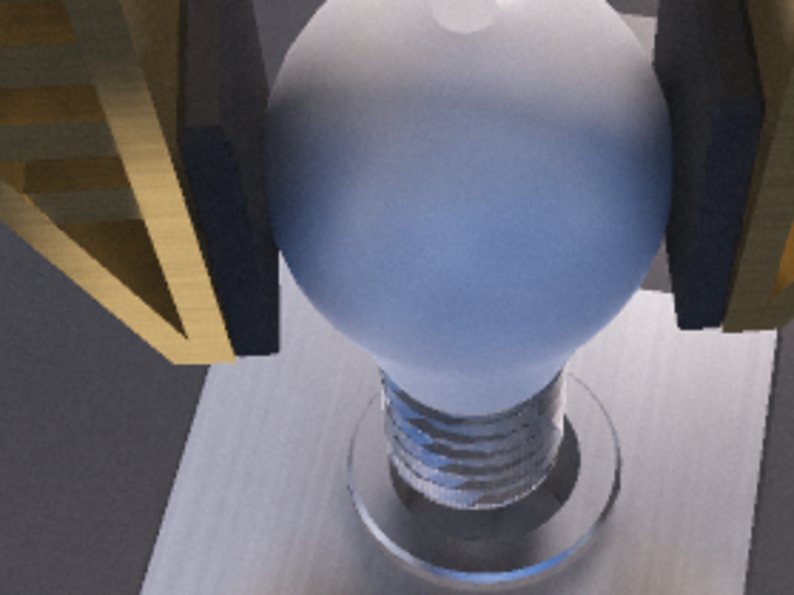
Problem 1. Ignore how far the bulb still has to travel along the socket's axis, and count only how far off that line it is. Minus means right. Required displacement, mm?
-0.6 mm
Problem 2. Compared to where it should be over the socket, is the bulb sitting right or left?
left
